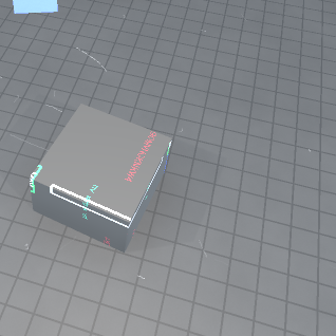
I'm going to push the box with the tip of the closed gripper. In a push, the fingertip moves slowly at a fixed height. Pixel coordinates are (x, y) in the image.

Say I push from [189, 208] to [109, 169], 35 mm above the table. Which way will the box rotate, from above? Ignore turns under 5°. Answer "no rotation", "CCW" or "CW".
no rotation
